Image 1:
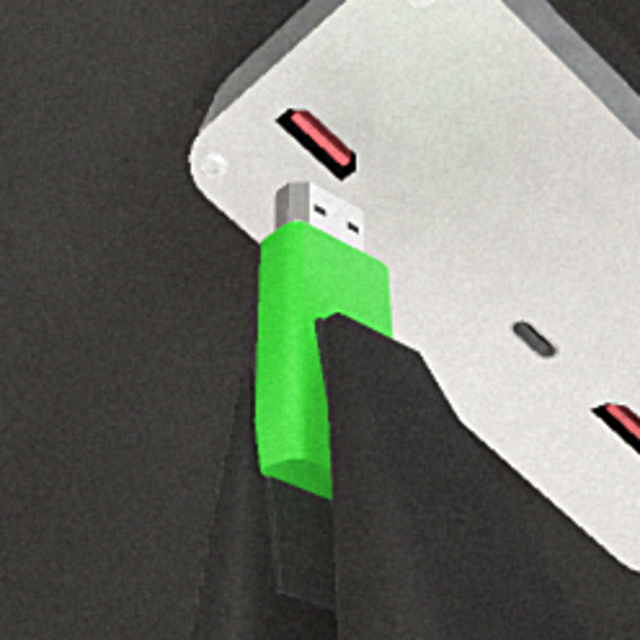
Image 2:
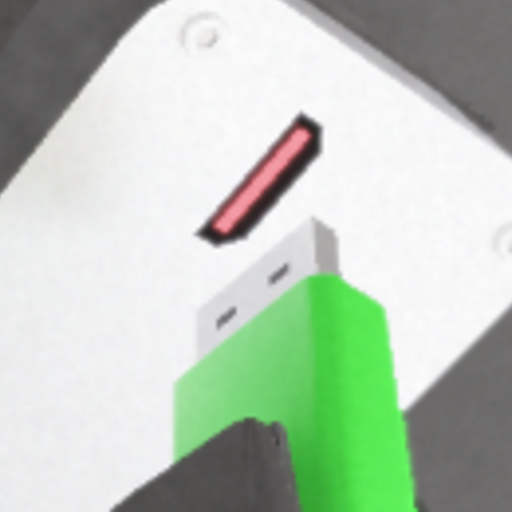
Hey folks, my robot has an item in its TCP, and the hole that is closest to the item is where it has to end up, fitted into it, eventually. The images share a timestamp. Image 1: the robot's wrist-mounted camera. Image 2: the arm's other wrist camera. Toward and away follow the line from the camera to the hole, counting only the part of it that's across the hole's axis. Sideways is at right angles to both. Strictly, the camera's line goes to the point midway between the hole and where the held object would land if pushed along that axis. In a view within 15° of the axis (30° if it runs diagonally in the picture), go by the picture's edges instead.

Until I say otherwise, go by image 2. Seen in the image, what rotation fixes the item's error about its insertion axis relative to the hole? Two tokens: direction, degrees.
clockwise 3
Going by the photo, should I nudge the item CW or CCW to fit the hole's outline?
Nudge it 3° CW.
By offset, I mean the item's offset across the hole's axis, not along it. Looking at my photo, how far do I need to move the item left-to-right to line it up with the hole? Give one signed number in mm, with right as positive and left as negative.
+4.1 mm
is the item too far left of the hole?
yes
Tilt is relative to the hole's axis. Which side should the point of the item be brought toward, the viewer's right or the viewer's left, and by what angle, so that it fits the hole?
The viewer's left, 20°
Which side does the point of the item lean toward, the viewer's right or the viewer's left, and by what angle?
The viewer's right, 20°
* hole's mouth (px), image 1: (319, 142)
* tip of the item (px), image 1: (324, 202)
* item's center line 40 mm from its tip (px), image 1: (328, 467)
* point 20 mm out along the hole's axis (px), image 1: (301, 215)
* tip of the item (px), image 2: (271, 275)
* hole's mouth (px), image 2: (264, 185)
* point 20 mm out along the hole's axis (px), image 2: (358, 301)
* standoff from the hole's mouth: 11.0 mm
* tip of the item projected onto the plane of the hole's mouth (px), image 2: (226, 214)
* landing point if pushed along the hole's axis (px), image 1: (332, 163)
